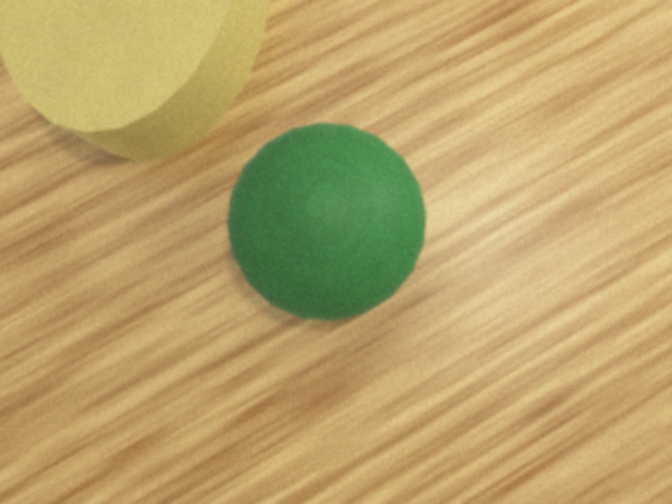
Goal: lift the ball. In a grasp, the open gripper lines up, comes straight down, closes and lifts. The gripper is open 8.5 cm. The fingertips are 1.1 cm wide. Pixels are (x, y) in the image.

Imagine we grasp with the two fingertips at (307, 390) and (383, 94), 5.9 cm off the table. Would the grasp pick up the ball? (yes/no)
no
